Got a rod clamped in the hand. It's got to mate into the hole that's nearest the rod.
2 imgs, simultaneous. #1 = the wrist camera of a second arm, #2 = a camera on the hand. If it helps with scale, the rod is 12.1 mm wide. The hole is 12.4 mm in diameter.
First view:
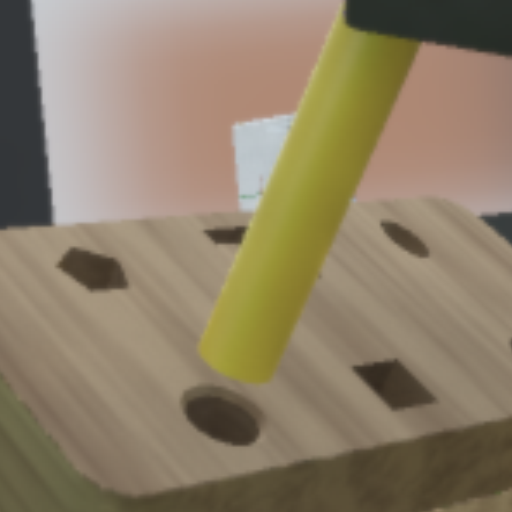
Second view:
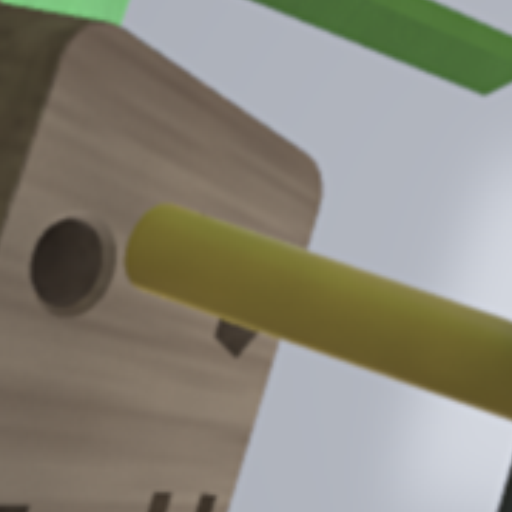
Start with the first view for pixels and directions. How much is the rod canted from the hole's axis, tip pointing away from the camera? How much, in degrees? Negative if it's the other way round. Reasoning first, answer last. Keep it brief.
If it were straight, the rod would be seen about 59° from end-on
It's seen about 66° from end-on
Its back end leans 66 - 59 = 7° away from the camera, so its tip points towards the camera
So: -7
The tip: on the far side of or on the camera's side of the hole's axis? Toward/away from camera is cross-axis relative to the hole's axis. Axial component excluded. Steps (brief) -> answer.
The first view: tip at [235, 361], hole at [224, 415]
The second view: tip at [157, 247], hole at [75, 264]
Let g be the gap along the axis, d the offset away from the first view's camera, and s the offset to the right in the first view
s ≈ -1.7 mm
In the first view it looks 7.9 mm out along the axis: 0.84 g + 0.55 d = 7.9
In the second view it looks -4.7 mm across the axis (down is positive): 0.82 d + 0.58 s = -4.7
Solving: g = 12.4 mm, d = -4.5 mm
So: Camera's side
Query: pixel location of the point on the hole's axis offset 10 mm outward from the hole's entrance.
[246, 364]
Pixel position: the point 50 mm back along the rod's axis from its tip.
[368, 54]
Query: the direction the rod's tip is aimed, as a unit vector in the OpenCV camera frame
[-0.35, 0.83, 0.43]
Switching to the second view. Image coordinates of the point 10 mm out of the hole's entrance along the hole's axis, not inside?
[138, 279]
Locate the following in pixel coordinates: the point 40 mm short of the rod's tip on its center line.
[433, 343]
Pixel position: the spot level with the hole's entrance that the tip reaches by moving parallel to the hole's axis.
[77, 228]
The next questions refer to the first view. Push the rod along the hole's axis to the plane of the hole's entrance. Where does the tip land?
[208, 425]
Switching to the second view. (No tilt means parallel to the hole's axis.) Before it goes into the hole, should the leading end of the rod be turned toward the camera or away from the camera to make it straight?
away
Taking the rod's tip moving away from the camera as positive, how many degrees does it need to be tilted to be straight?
4°
